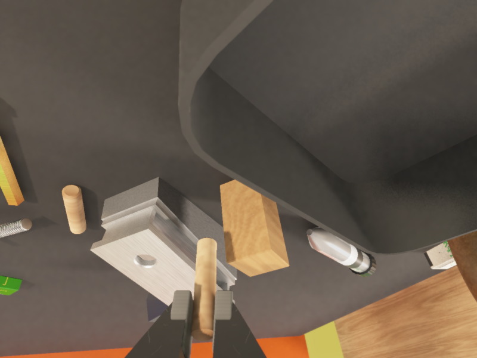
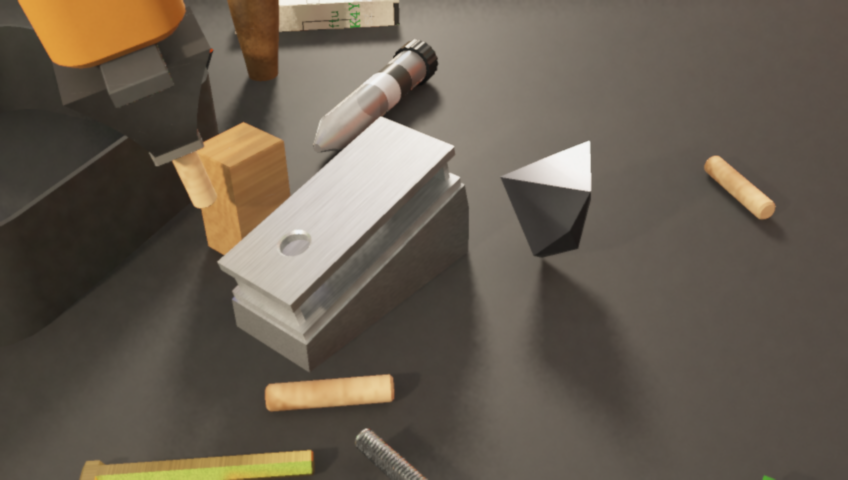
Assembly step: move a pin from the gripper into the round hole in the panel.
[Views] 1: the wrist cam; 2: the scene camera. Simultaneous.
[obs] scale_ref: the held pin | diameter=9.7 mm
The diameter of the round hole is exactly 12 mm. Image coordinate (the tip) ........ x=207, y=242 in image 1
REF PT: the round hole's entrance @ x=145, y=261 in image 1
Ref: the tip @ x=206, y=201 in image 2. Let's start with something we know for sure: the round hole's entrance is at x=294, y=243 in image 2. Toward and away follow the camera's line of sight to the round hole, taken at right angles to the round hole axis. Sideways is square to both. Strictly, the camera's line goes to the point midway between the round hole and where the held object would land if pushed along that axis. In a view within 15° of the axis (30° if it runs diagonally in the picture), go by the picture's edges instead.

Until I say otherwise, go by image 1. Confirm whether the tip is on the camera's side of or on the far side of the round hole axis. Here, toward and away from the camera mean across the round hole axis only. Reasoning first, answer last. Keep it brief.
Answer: Image 1: tip at x=207, y=242, round hole at x=145, y=261
Image 2: tip at x=206, y=201, round hole at x=294, y=243
Let g be the gap along the axis, d the offset away from image 1's camera, and s the offset to the right in image 1
s ≈ 30.2 mm
In image 1 it looks -14.7 mm out along the axis: 0.85 g + 0.52 d - 0.05 s = -14.7
In image 2 it looks -26.1 mm across the axis (right is positive): 0.98 d + 0.2 s = -26.1
Solving: g = 4.5 mm, d = -32.8 mm
=> camera's side
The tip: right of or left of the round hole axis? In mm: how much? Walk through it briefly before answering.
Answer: Tip at x=207, y=242, round hole at x=145, y=261
Gap along the axis ≈ 4.7 mm
Pushed straight in, it lands at x=207, y=234
Its miss has a component of 56.0 px right
Scale that way ≈ 1.85 px/mm
Offset = 56.0 / 1.85 = 30.3 mm
=> right, 30.3 mm
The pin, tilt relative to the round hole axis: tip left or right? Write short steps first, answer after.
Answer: Tip at x=207, y=242
30 mm back along its center line: x=204, y=298
If it were straight, that would be at x=201, y=298
The difference has a component of 3.0 px right
At about 2.3 px/mm, that's 3.0 / 2.3 = 1.3 mm
Its back end leans asin(1.3 / 30) = 2° that way, so its tip points left
=> left
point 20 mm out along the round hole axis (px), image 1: x=136, y=294
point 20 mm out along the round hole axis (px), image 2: x=279, y=205
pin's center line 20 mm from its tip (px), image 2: x=187, y=163
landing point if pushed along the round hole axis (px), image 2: x=210, y=209
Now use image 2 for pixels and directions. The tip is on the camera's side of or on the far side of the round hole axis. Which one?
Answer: far side
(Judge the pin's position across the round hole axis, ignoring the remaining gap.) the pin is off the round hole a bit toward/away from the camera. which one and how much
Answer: away, 37.3 mm
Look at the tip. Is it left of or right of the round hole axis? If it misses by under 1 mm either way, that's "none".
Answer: left
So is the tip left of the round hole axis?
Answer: yes
